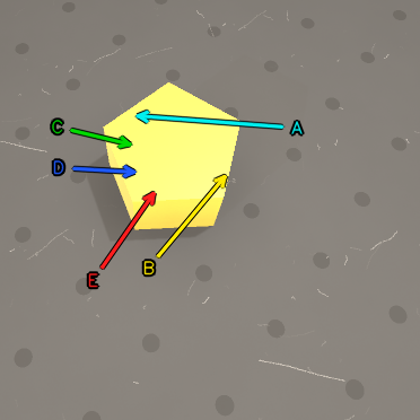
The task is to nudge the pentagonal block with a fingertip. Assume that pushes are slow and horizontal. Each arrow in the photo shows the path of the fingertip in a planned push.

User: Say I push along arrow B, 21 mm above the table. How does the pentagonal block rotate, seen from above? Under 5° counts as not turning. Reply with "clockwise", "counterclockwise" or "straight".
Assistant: counterclockwise
